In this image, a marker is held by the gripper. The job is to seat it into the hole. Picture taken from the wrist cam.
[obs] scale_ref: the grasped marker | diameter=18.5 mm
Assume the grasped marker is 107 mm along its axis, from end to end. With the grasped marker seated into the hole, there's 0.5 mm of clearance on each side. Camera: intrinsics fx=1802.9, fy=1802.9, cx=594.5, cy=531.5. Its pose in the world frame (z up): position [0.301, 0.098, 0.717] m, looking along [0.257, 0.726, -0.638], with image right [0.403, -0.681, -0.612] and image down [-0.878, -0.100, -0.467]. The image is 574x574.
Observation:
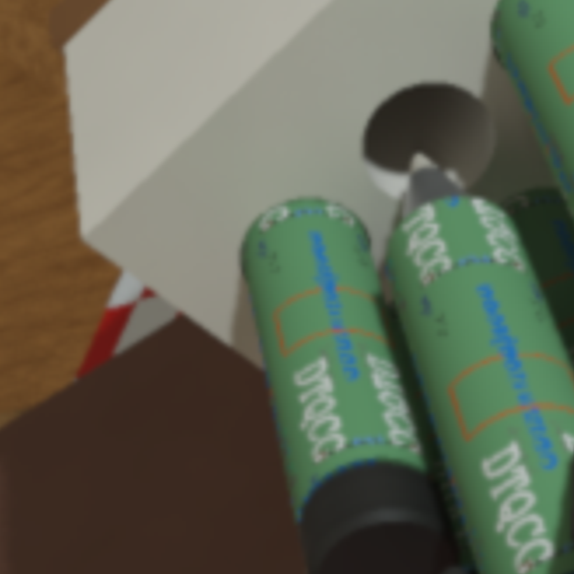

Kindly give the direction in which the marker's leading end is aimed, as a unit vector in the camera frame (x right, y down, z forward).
[-0.26, -0.67, 0.70]
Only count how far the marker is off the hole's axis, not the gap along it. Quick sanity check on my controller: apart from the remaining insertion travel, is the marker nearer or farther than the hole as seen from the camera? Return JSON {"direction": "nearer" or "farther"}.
{"direction": "farther"}
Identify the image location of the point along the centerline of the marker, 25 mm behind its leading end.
(453, 257)
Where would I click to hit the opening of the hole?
(428, 143)
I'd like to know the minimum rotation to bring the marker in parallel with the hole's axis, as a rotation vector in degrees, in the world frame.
[-1, 1, 1]
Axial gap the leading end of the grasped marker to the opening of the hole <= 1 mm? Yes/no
Yes
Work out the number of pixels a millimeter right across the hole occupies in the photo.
7.0
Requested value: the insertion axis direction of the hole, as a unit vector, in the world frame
[0.65, 0.76, 0.00]
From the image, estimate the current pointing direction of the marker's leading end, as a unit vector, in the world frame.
[0.66, 0.75, 0.02]
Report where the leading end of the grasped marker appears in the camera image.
(418, 160)
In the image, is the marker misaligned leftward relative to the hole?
Yes
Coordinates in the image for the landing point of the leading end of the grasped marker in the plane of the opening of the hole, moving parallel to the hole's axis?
(418, 159)
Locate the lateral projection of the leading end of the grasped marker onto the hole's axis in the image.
(429, 144)
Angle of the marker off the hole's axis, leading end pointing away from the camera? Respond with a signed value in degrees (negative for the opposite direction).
-1
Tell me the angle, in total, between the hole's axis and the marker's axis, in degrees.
1
